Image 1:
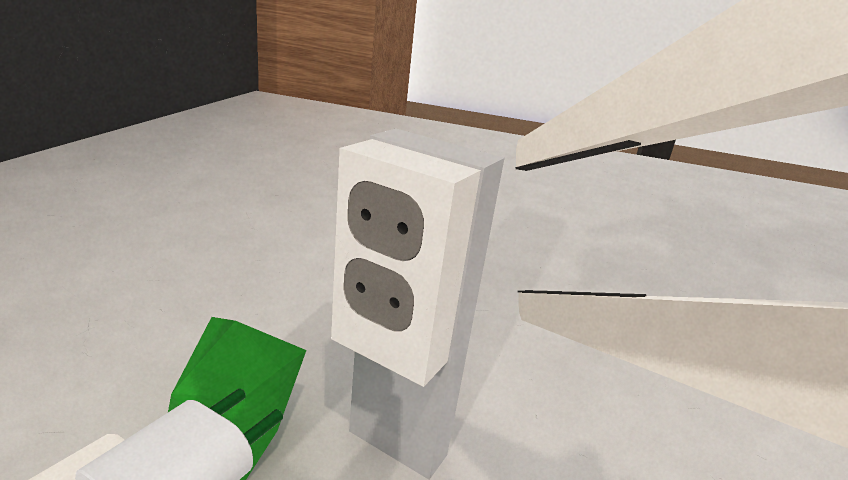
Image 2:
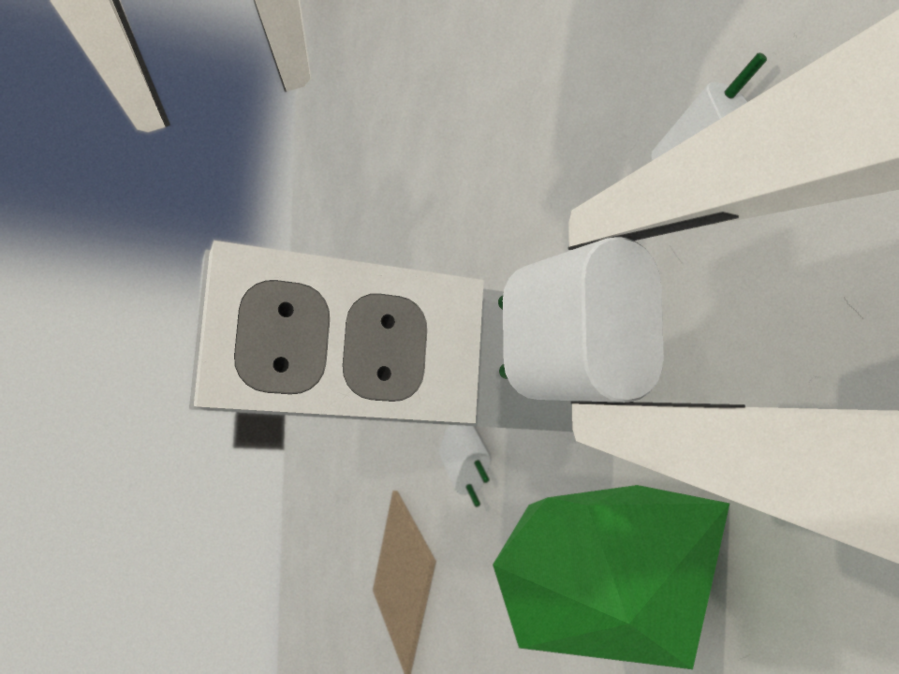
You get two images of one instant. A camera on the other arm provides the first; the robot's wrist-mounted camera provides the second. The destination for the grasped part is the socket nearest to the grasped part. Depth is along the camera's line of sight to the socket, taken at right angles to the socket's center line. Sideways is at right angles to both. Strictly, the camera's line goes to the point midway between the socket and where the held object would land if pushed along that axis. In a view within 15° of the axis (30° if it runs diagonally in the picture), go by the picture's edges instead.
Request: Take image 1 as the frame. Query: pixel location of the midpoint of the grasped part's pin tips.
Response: (260, 403)

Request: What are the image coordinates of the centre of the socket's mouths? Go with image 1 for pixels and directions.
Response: (377, 295)

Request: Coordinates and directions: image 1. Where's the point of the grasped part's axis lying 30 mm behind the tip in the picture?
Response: (185, 458)

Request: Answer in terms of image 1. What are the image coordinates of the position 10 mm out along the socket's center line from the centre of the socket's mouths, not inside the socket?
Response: (363, 304)

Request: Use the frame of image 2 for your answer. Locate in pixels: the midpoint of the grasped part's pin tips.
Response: (504, 336)

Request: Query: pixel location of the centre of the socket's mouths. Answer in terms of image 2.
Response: (386, 347)

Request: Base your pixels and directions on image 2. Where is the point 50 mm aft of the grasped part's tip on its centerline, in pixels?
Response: (614, 320)

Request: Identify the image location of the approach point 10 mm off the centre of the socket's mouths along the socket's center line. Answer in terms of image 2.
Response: (394, 345)

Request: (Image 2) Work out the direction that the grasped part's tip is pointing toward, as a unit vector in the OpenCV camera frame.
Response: [-0.38, 0.07, 0.92]

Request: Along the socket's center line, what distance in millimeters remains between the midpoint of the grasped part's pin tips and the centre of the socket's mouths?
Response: 68.6 mm

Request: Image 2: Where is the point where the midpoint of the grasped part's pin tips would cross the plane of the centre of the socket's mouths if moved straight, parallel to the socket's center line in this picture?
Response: (418, 352)

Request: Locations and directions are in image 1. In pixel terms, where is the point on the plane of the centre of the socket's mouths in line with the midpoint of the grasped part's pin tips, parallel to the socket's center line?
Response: (374, 317)

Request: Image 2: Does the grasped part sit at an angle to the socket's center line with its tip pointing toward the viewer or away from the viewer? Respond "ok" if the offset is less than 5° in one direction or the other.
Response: ok

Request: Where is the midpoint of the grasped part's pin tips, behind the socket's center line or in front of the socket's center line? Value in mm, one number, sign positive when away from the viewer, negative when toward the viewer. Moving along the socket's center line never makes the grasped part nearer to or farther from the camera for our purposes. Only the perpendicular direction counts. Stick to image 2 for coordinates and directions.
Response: 12.1

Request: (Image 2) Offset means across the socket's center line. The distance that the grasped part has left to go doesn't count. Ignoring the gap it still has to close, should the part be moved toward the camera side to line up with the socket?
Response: Yes

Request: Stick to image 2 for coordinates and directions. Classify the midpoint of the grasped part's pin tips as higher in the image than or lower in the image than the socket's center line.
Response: lower

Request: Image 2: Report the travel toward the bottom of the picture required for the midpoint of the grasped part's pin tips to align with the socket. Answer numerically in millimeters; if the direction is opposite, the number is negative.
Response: -4.1

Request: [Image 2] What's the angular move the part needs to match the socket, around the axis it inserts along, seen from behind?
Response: 5 degrees clockwise
